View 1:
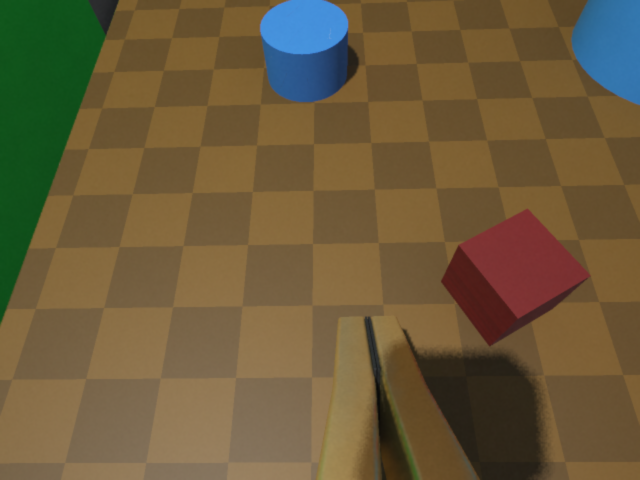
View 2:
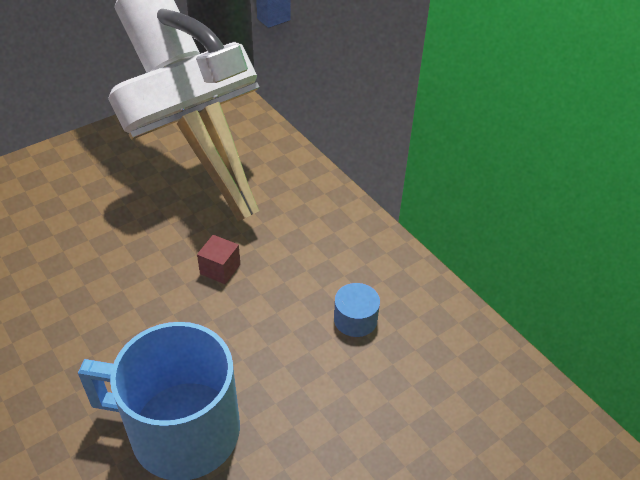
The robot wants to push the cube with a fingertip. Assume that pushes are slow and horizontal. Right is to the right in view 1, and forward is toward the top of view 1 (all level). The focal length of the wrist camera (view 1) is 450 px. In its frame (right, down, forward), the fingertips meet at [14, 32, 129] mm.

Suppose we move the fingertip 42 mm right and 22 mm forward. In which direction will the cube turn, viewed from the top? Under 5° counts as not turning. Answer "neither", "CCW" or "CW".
neither
